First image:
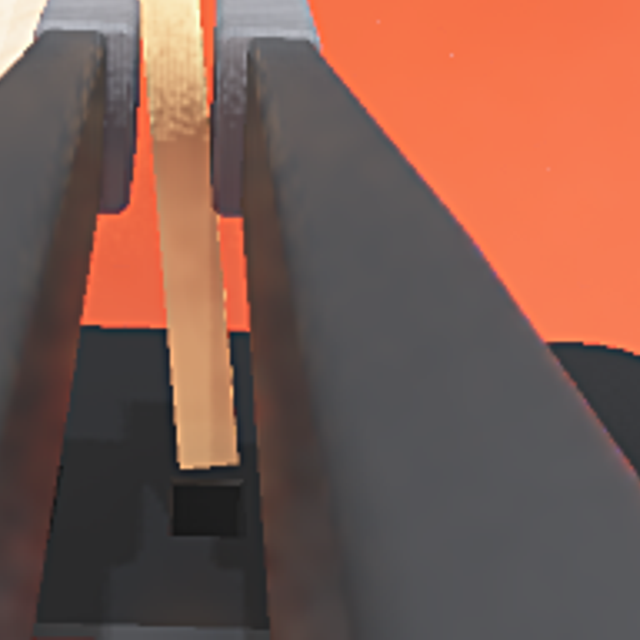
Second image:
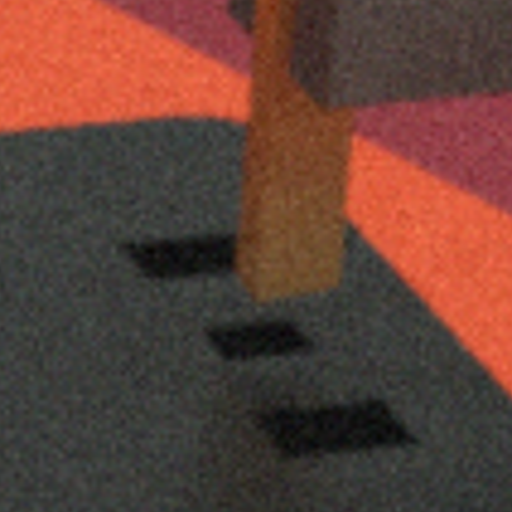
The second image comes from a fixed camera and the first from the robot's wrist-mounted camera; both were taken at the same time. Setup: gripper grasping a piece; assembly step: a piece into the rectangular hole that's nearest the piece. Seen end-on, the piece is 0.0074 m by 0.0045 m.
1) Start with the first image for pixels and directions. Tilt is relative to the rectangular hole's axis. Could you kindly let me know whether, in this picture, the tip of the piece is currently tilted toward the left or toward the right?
The tip is tilted toward the right.

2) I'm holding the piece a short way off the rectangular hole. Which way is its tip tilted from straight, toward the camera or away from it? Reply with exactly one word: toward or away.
toward

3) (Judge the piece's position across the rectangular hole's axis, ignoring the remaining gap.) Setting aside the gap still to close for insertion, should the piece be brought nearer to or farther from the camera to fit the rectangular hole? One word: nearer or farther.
farther

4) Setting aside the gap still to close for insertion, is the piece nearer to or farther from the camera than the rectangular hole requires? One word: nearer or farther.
nearer

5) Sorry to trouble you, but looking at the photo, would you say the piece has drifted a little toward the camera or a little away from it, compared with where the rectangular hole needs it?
toward
